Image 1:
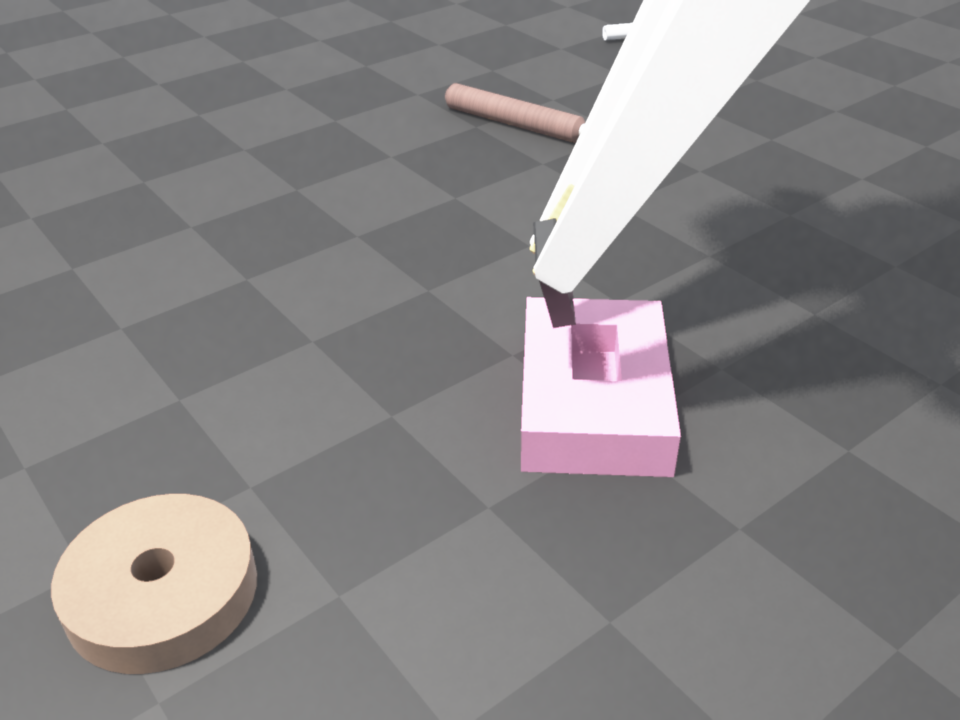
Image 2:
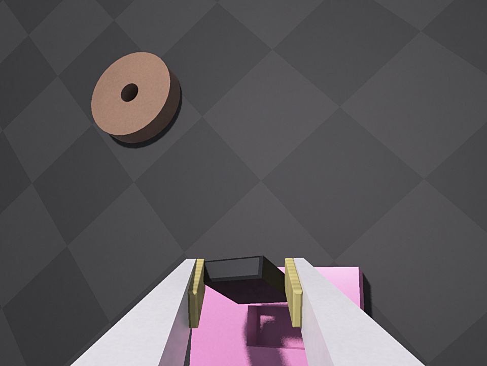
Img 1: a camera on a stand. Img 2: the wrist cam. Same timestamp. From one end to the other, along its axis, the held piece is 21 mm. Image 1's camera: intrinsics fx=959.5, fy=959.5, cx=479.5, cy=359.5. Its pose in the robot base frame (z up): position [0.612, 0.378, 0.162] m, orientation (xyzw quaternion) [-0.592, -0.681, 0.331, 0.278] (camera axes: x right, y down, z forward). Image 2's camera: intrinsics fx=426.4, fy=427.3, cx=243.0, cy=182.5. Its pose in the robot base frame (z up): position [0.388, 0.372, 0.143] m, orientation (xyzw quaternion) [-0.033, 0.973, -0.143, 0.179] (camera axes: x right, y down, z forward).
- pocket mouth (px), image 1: (595, 351)
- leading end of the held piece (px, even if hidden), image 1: (562, 304)
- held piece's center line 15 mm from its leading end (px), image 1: (550, 258)
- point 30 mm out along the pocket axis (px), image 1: (603, 249)
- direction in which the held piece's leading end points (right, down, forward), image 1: [0.25, 0.66, 0.71]
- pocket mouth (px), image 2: (283, 327)
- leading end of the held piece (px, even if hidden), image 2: (266, 293)
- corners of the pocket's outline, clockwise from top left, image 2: (247, 305), (320, 307), (321, 350), (246, 346)
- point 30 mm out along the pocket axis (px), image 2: (250, 328)
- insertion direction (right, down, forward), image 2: [0.34, 0.29, 0.89]
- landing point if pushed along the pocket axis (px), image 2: (280, 296)
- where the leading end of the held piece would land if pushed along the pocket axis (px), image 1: (560, 352)
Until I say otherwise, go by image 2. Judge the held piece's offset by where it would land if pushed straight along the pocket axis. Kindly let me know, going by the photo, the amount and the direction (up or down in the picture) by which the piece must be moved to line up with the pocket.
Down, 9 mm
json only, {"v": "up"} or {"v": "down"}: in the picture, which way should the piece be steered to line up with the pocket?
{"v": "down"}
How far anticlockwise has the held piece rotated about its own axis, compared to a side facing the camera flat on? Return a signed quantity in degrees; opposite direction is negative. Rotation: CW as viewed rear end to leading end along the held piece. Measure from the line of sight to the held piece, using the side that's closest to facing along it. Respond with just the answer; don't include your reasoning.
34
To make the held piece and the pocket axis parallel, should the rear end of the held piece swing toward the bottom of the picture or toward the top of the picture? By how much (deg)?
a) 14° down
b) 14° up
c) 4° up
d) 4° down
a
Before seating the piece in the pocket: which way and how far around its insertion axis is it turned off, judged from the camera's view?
counterclockwise 2°
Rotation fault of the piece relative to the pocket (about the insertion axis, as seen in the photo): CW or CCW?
CCW
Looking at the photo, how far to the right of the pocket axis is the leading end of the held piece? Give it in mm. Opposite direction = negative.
-1
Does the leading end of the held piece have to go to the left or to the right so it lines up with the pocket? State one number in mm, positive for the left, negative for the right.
-1
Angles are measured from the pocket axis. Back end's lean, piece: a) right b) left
b
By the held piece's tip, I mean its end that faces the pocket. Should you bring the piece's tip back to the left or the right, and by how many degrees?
The left, 8°
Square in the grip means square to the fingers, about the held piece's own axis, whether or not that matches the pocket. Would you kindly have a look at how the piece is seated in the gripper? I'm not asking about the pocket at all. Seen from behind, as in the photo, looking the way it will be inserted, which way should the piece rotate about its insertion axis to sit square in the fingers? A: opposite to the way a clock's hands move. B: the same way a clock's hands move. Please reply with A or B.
A
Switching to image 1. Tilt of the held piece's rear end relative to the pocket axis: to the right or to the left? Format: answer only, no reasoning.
left
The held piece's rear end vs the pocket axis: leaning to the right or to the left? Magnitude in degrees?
13° left
